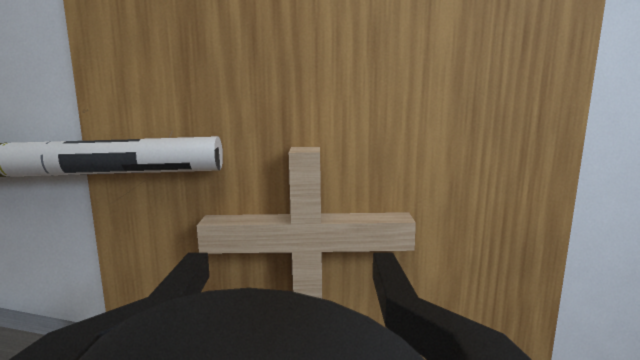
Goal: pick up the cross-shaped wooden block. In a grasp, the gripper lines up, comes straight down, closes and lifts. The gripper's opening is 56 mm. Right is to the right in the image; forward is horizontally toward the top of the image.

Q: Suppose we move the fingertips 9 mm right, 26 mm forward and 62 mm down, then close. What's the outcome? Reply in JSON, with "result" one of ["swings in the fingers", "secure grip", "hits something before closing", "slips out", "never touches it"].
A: {"result": "secure grip"}

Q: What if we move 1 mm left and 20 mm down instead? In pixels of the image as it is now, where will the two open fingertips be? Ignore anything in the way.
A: (219, 242) and (364, 243)

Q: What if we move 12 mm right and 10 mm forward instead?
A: (242, 237) and (408, 237)
